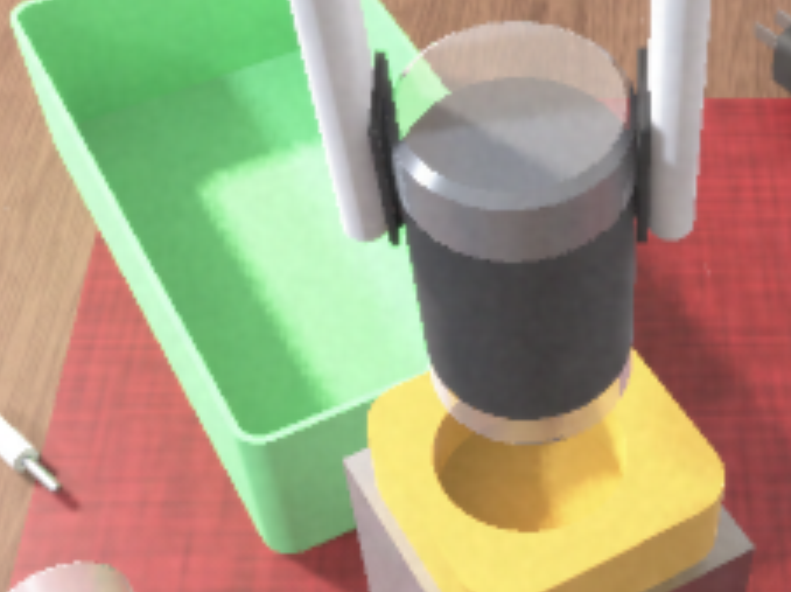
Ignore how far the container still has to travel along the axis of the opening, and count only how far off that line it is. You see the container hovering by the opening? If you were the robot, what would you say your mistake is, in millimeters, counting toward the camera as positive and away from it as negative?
-1.6 mm

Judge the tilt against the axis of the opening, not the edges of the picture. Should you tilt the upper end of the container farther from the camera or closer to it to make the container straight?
farther

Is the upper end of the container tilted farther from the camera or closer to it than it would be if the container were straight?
closer

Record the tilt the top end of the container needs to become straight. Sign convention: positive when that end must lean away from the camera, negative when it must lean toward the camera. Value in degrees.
5.5°
